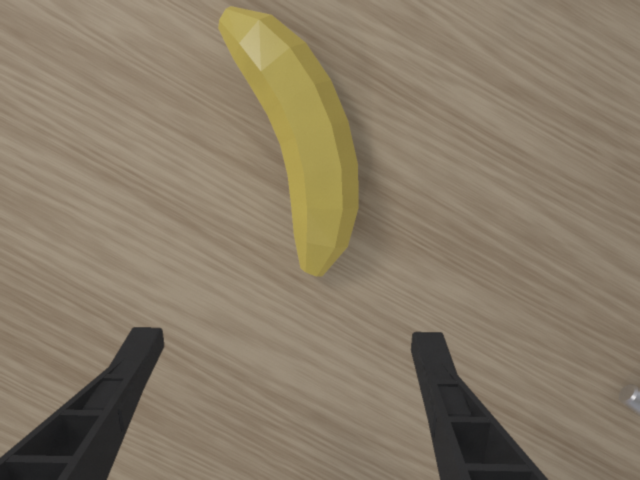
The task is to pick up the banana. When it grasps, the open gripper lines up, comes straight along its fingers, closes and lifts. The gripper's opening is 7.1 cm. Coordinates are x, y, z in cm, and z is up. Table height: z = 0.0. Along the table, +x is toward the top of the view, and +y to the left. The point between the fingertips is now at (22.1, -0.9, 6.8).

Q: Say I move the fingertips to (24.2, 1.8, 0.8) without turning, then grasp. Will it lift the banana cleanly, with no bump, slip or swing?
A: No

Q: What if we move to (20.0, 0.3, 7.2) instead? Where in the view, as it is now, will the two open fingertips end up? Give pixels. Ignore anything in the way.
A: (119, 409) and (367, 413)
